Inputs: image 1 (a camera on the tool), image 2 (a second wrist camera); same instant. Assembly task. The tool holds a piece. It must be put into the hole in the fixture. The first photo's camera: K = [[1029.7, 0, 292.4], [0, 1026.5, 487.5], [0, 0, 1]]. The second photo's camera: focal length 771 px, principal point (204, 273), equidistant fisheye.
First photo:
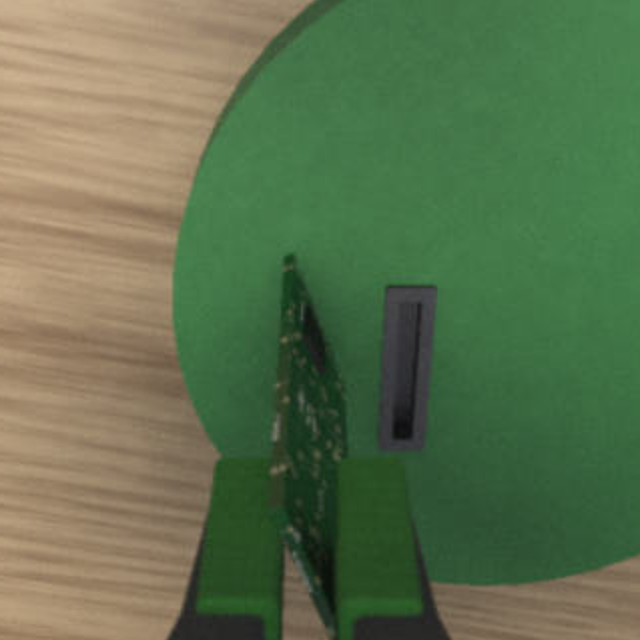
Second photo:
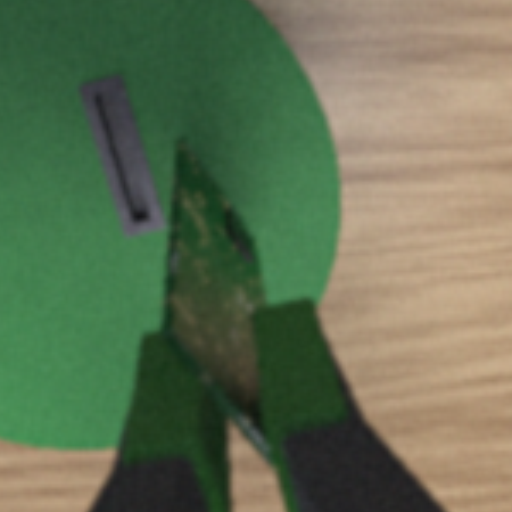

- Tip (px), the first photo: (315, 321)
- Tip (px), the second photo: (217, 189)
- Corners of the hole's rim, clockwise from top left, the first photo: (399, 301), (422, 301), (412, 440), (391, 440)
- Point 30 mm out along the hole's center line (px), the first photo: (422, 476)
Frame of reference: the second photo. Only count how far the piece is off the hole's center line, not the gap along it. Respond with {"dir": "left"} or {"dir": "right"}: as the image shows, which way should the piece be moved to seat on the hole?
{"dir": "left"}
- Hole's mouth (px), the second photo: (123, 159)
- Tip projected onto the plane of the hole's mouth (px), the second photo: (216, 188)
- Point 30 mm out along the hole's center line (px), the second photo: (104, 224)
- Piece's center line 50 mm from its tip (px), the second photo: (227, 333)
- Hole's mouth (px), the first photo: (406, 373)
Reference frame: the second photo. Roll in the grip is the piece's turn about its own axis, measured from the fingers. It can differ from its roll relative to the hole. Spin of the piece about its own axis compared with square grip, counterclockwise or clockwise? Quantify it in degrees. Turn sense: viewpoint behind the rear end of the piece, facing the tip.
Counterclockwise, 20 degrees
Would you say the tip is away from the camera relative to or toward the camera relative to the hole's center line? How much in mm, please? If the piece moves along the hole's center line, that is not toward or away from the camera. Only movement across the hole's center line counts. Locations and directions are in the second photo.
Away, 4.0 mm
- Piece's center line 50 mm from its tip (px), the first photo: (316, 505)
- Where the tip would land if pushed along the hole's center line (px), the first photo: (315, 319)
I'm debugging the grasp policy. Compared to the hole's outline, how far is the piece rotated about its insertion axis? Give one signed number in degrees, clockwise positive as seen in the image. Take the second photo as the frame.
-20°
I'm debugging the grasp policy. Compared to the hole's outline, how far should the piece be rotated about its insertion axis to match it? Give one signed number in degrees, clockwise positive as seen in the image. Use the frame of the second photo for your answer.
20°
